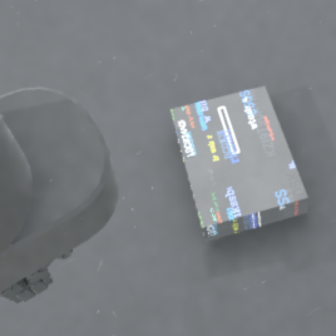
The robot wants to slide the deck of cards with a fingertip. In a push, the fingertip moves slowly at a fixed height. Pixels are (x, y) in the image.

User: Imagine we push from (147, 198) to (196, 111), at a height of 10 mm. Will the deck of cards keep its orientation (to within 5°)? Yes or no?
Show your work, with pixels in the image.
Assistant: In the image, it goes mostly up.
The center of mass is at (236, 159).
The push's line passes left of the center of mass.
Pushing up, left of the center of mass, turns it clockwise.
Answer: No
